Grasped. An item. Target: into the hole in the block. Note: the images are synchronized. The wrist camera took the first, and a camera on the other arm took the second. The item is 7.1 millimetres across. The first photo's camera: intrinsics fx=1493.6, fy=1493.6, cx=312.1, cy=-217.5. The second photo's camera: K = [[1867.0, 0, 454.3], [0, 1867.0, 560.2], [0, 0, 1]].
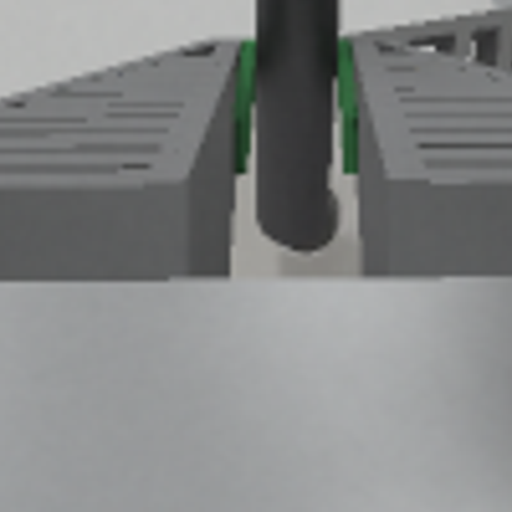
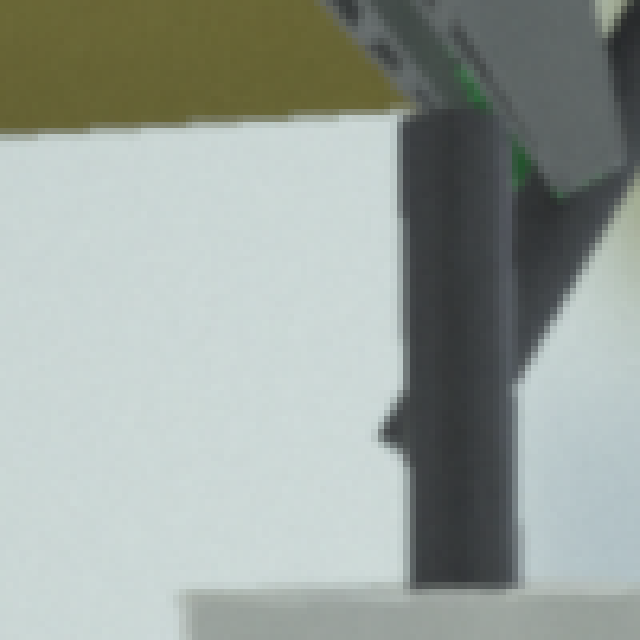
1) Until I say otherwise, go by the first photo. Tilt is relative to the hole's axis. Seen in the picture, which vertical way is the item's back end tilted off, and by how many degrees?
Up, 31.4°

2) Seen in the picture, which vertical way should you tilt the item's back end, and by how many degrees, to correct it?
Down, 31.4°

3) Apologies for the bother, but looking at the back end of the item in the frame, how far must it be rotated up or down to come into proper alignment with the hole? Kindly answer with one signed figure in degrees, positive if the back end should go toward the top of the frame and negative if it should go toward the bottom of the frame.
-31.4°

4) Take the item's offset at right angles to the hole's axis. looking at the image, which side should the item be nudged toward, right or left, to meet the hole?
right
